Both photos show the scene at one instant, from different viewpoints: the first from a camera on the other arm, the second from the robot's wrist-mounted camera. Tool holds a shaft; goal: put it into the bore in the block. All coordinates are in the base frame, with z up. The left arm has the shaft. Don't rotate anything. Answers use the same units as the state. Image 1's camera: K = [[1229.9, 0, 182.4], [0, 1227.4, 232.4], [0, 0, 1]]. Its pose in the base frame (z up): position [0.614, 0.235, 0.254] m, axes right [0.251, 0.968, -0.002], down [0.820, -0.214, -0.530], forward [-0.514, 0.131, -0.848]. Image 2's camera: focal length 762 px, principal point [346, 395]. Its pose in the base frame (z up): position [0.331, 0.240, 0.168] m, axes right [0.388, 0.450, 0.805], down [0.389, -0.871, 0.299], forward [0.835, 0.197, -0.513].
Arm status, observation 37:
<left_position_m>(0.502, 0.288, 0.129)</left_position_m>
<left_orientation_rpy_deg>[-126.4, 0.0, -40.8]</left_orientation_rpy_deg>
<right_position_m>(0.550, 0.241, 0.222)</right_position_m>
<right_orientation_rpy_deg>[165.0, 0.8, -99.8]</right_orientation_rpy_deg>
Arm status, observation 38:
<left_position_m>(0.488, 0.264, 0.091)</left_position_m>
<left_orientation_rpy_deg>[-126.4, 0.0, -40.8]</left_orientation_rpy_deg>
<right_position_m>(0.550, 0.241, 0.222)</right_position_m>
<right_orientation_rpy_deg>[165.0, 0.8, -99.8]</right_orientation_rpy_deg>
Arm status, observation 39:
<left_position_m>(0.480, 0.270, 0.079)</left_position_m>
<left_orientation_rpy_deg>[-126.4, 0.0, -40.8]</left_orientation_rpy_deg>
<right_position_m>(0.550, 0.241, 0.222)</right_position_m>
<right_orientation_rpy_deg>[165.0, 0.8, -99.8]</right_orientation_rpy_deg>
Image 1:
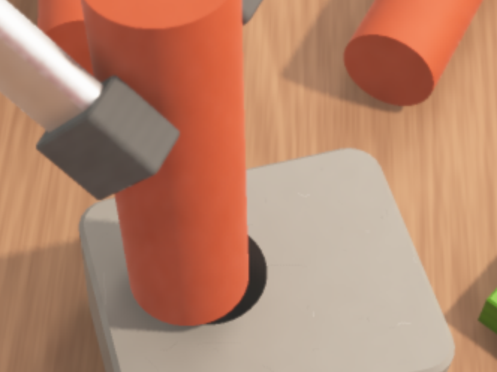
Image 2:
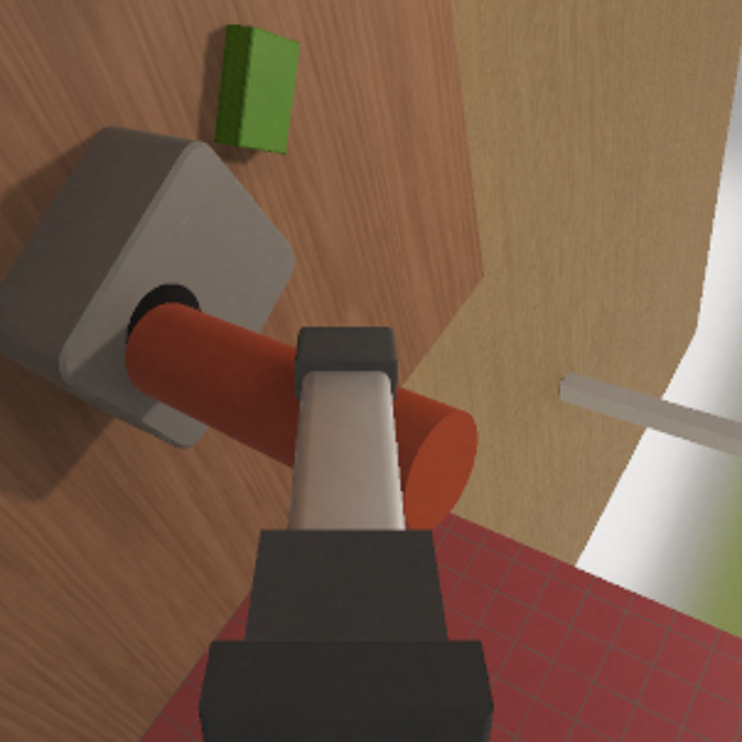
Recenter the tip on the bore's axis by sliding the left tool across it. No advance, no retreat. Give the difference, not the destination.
(-0.001, 0.004, 0.000)
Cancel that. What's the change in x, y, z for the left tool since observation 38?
(-0.008, 0.006, -0.012)
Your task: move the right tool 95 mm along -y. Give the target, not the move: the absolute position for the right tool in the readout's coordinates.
(0.550, 0.146, 0.222)
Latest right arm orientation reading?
[165.0, 0.8, -99.8]
